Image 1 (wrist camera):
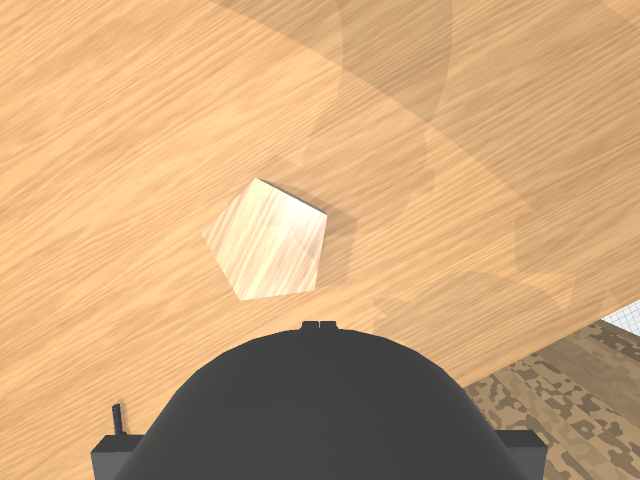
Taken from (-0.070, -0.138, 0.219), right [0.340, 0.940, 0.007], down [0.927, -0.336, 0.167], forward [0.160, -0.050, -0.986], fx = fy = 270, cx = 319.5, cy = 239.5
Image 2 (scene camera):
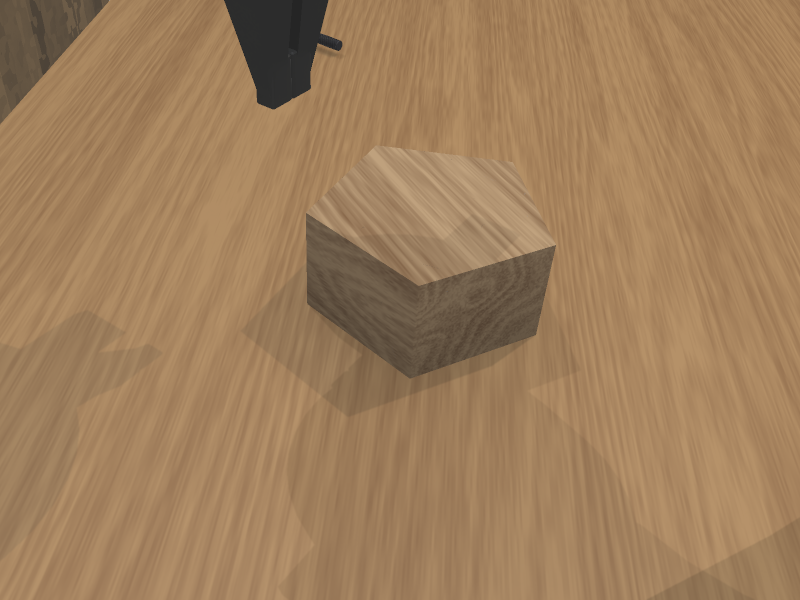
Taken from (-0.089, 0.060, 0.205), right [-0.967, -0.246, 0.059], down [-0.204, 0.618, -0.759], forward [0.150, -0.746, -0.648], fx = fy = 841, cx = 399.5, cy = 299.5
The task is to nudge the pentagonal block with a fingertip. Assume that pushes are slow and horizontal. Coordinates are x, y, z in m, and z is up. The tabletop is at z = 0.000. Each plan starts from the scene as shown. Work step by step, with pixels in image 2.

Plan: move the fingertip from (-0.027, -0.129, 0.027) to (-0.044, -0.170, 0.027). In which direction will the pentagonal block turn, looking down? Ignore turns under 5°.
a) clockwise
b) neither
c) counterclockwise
Center of mass: (429, 252)
Path: (322, 317) to (407, 252)
Looking along the push, its line passes 0.001 m left of the center of mass.
That leaves almost no lever to turn it.
Answer: b

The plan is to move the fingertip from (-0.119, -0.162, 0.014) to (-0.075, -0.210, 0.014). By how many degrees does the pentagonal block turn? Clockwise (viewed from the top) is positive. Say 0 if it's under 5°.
Center of mass: (429, 252)
Path: (612, 341) to (506, 236)
Looking along the push, its line passes 0.038 m right of the center of mass.
Pushing on the right turns it counterclockwise.
Answer: -32

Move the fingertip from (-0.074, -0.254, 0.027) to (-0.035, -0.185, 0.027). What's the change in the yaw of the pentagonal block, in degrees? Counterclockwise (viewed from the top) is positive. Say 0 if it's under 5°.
Center of mass: (429, 252)
Path: (524, 151) to (393, 224)
Looking along the push, its line passes 0.015 m right of the center of mass.
Pushing on the right turns it counterclockwise.
Answer: 25

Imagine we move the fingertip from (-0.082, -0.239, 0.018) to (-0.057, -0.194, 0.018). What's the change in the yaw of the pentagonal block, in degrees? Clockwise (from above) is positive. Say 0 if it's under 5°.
Center of mass: (429, 252)
Path: (536, 191) to (453, 241)
The line of the push goes through the center of mass.
That leaves almost no lever to turn it.
Answer: 0
